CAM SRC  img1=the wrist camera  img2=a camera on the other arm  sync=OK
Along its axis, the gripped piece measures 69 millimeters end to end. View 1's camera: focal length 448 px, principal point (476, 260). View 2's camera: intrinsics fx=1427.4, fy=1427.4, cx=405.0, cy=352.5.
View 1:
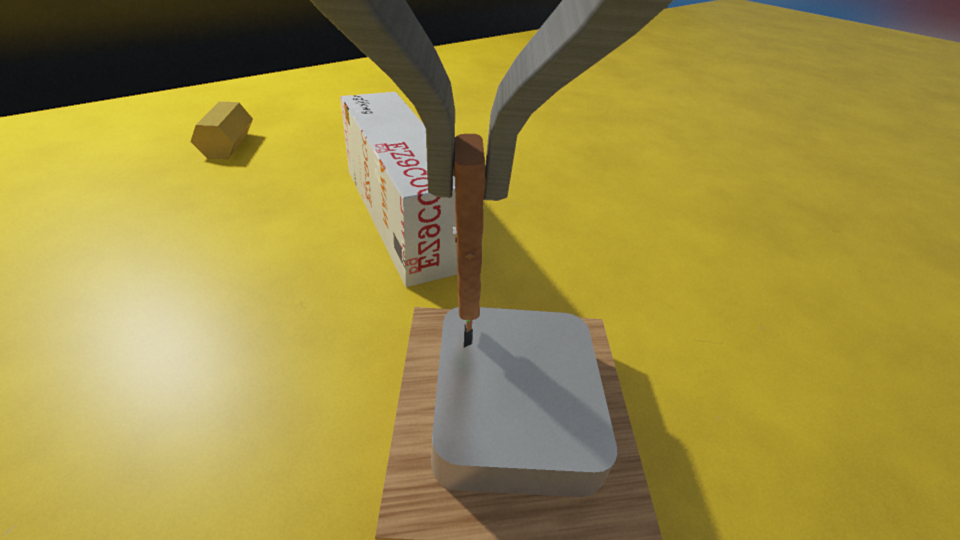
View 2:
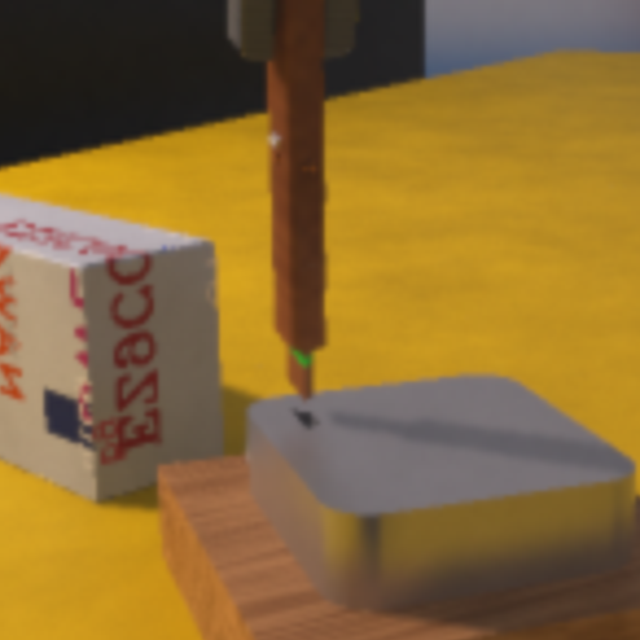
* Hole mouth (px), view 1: (468, 336)
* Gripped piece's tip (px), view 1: (468, 321)
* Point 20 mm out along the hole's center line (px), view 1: (472, 291)
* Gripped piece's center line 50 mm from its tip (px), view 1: (469, 213)
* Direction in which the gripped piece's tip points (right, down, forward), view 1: [-0.01, 0.61, 0.80]
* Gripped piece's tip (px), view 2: (301, 389)
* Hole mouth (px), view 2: (307, 418)
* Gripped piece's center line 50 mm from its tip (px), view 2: (296, 97)
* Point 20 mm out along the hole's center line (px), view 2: (304, 300)
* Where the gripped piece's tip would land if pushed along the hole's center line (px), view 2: (301, 414)
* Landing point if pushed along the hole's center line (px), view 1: (467, 330)
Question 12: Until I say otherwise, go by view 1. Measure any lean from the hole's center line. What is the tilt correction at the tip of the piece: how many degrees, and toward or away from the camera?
13.3° toward the camera
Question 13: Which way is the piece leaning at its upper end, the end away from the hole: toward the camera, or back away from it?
Toward the camera
